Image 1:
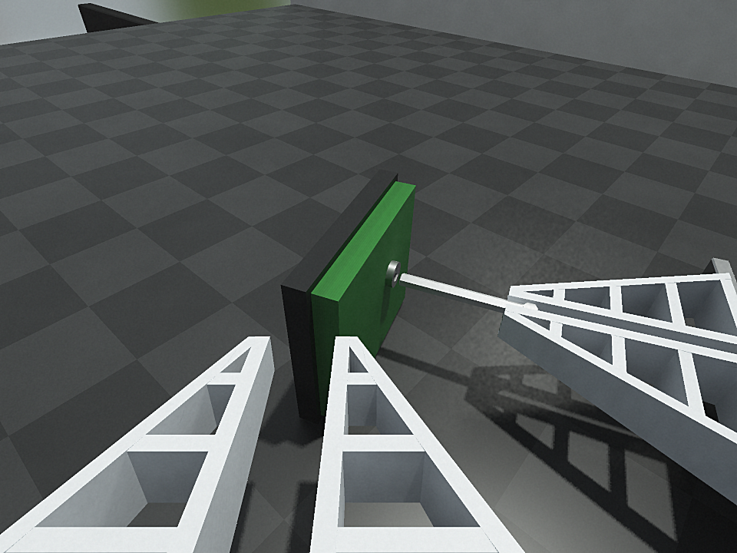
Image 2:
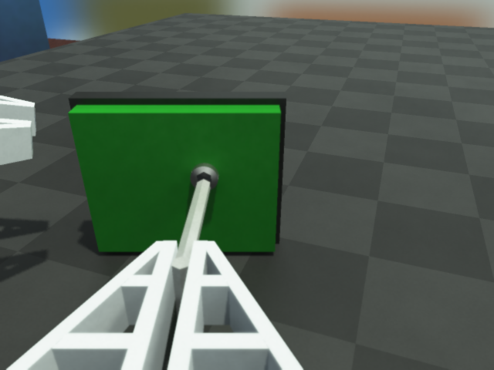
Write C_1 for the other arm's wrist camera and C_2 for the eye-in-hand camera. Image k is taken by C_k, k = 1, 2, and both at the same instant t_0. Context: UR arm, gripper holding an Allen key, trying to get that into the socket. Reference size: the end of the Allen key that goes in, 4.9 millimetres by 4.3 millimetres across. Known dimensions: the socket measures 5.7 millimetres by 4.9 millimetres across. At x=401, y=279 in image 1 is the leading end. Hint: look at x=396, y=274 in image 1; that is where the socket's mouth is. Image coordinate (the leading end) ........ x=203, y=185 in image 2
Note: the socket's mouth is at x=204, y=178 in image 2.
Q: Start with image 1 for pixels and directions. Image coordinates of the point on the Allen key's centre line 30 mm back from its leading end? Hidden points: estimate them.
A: x=483, y=300
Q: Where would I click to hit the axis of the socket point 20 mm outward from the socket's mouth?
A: x=450, y=289
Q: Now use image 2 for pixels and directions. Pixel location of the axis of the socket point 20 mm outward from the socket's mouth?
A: x=198, y=210
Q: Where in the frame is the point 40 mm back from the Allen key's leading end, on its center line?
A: x=185, y=258
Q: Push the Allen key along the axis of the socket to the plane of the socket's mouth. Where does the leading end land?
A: x=204, y=182
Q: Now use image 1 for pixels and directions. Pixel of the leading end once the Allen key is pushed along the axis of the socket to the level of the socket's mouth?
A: x=396, y=277
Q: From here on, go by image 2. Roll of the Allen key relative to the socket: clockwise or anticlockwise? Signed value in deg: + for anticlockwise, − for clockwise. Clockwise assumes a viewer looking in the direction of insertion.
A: 0.0
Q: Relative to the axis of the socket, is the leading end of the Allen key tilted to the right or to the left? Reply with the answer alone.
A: Right
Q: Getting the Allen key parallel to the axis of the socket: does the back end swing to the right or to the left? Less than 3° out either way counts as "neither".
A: neither
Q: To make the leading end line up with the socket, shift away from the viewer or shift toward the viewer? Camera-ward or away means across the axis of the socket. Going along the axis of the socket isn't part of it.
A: Toward
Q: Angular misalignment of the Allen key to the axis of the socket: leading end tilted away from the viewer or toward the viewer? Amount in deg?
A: Away, 1.2°
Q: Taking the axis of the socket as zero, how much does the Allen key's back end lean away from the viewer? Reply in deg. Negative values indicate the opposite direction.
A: -1.2
